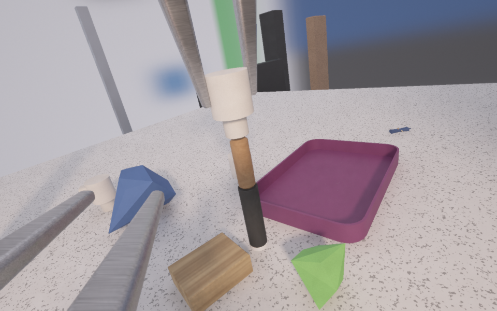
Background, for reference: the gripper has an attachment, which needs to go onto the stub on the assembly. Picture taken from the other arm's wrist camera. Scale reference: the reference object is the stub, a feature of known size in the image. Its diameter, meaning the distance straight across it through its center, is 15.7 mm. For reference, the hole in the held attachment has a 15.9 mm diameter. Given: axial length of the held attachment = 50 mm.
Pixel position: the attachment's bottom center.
(237, 134)

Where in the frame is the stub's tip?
(238, 138)

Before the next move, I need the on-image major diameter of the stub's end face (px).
14 px

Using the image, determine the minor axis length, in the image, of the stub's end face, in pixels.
4 px

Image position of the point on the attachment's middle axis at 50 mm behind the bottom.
(225, 72)

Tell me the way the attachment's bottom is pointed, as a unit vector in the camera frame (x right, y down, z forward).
[0.17, 0.89, 0.42]

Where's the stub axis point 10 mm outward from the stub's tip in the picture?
(235, 126)

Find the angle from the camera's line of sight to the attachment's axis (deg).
70°

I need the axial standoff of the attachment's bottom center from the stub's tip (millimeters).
3 mm

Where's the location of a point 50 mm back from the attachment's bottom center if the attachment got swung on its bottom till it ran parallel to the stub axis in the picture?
(225, 72)

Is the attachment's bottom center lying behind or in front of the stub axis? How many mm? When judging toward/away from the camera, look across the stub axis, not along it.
Unclear from this view: probably between 9 mm in front and 3 mm behind. A closer look or another angle would help.

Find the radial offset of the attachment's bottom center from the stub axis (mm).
0 mm
